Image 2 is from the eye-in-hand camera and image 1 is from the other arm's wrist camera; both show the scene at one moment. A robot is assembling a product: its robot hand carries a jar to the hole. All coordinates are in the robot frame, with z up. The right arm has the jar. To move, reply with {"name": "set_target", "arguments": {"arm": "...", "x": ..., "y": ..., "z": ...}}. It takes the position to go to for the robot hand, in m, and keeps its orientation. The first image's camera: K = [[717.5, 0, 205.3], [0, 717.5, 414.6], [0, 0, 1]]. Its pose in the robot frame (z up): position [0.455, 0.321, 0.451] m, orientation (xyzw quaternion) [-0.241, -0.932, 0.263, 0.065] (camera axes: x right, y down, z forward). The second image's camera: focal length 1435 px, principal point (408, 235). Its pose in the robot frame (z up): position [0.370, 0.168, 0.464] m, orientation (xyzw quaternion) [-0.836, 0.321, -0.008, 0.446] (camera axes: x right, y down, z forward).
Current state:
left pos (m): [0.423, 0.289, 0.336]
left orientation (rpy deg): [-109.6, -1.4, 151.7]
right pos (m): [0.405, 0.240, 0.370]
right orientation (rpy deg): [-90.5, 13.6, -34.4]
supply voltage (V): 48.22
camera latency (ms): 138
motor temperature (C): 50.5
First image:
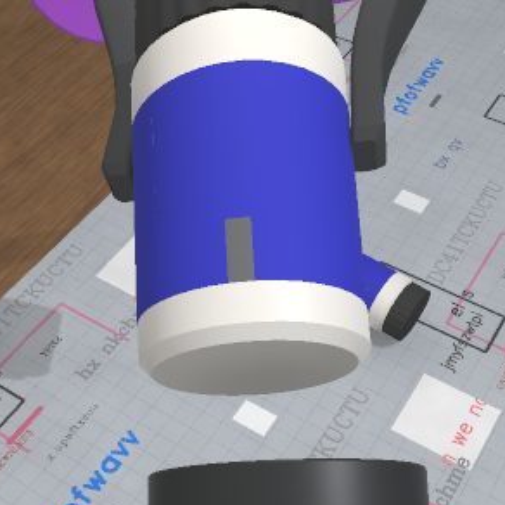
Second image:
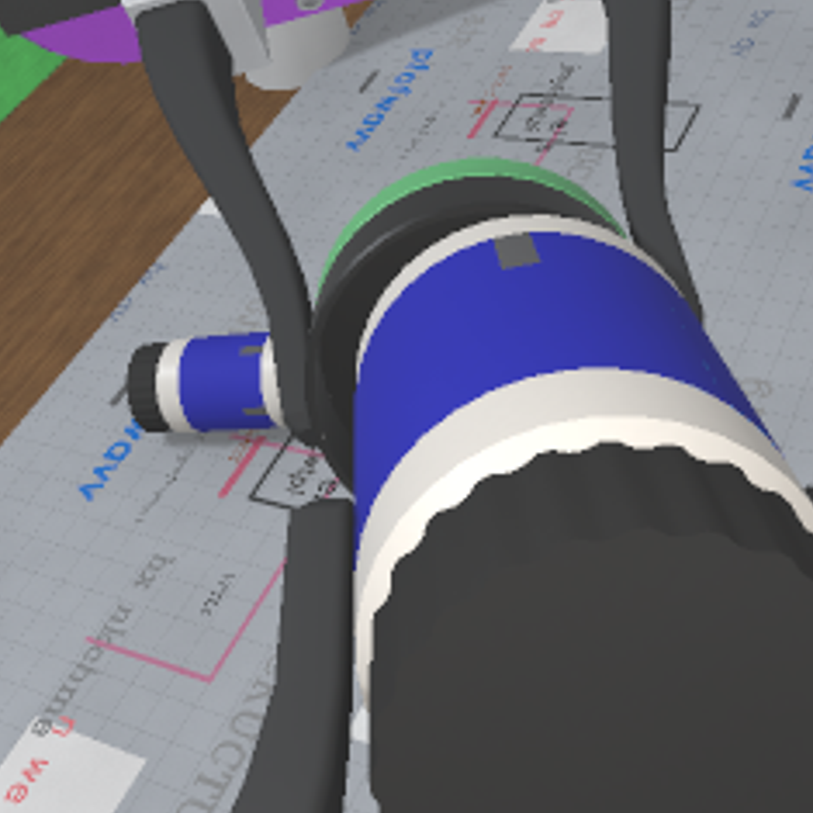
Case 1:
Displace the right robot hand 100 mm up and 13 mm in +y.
{"name": "set_target", "arguments": {"arm": "right", "x": 0.405, "y": 0.253, "z": 0.470}}
